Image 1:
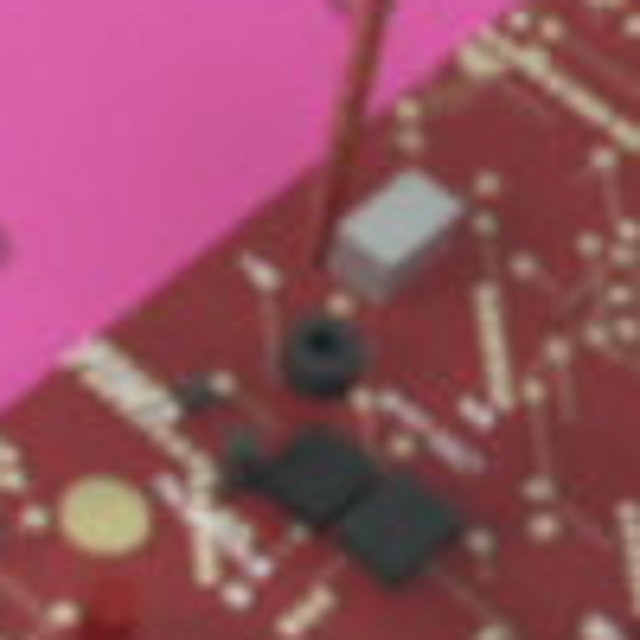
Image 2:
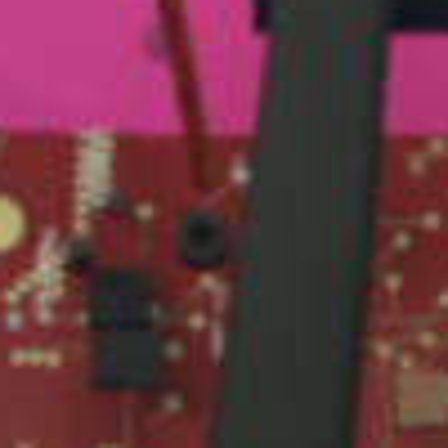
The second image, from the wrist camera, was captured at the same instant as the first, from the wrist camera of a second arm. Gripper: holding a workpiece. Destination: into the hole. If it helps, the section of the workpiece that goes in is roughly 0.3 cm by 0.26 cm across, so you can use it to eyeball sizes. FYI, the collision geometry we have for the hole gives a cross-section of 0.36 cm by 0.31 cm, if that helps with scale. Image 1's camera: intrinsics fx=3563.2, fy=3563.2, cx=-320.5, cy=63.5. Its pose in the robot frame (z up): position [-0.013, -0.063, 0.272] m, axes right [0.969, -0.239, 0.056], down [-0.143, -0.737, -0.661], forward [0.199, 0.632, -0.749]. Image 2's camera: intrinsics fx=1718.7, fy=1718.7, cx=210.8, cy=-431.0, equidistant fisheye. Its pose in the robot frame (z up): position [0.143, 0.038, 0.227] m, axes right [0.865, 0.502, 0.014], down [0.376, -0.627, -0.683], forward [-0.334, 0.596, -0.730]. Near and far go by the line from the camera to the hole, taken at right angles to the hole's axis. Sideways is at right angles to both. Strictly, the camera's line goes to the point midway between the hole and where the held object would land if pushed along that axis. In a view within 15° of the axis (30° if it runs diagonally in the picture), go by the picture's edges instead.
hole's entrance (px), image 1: [326, 341]
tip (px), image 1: [314, 259]
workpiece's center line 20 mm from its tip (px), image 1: [345, 124]
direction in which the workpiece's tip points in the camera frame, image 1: [0.01, 0.62, 0.79]
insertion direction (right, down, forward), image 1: [-0.06, 0.66, 0.75]
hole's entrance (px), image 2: [202, 234]
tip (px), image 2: [205, 183]
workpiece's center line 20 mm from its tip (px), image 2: [192, 117]
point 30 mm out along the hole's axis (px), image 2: [205, 140]
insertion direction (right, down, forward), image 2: [-0.01, 0.68, 0.73]
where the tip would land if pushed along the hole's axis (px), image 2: [204, 208]
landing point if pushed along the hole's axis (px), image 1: [296, 316]

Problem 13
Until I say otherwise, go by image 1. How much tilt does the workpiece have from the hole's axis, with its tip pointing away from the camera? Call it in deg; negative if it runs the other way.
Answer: 4

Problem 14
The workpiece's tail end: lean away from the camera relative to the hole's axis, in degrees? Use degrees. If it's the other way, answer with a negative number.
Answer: -4

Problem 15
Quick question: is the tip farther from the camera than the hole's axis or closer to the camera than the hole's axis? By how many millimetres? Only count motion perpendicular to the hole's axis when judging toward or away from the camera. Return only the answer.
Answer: 1.8 mm farther

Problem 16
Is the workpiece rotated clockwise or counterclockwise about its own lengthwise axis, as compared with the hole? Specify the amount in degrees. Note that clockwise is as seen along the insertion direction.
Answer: Hard to tell from this view: somewhere between 13° clockwise and 32° counterclockwise. A closer look or another angle would help.

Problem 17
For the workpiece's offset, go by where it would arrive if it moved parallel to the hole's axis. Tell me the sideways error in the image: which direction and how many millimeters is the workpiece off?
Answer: Left, 3.2 mm

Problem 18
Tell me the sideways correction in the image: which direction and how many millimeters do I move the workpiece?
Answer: Right, 3.2 mm

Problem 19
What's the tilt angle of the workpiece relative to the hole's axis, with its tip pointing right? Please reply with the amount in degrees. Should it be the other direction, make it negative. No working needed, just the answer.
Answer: 2

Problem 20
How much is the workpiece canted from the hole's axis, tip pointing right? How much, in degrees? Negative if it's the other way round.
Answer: 2
